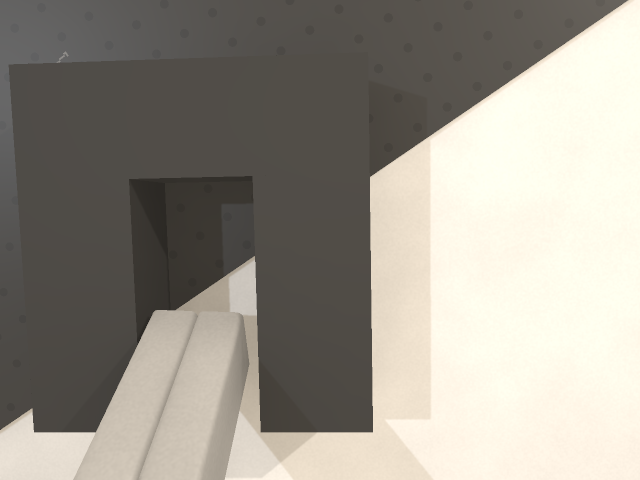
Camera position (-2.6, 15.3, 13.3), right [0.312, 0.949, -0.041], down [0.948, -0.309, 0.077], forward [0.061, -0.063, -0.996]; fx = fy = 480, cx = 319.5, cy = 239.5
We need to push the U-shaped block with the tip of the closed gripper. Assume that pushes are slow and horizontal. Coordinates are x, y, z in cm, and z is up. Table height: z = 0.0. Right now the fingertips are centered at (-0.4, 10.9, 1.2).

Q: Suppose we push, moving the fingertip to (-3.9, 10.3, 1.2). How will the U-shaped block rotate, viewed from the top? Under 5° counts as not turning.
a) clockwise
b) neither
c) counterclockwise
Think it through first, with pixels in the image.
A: The push goes from (203, 338) to (137, 219).
In the image, it goes mostly up.
The center of mass is at (206, 229).
The push's line passes left of the center of mass.
Pushing up, left of the center of mass, turns it clockwise.
Answer: a

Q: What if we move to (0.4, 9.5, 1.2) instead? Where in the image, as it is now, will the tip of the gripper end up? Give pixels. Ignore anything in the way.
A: (166, 383)
